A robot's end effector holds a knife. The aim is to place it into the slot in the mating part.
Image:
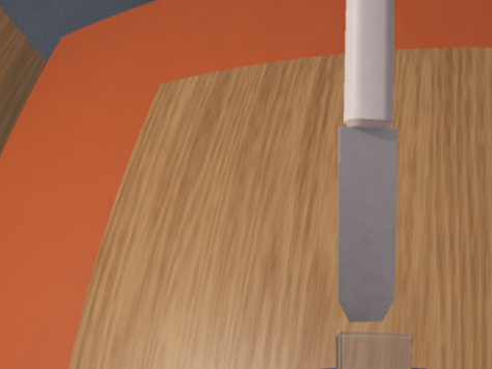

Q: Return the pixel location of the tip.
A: [365, 321]
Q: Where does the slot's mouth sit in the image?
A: [374, 333]
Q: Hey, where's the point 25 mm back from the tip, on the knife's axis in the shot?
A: [366, 251]
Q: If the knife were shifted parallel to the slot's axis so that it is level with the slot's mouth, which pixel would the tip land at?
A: [365, 324]
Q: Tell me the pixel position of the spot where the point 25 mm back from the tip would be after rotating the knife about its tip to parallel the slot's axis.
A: [366, 251]
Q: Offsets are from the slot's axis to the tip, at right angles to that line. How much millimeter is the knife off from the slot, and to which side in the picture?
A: 3 mm to the left
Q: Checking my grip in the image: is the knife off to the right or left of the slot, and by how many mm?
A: Left, 3 mm
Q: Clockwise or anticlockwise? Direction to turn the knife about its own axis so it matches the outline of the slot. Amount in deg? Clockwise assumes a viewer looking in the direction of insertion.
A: 17° clockwise
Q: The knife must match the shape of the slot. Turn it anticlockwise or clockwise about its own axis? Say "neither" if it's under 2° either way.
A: clockwise
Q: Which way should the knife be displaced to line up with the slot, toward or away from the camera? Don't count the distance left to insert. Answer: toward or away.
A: toward
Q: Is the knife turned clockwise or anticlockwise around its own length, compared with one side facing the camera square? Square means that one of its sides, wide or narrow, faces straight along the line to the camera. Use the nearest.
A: anticlockwise
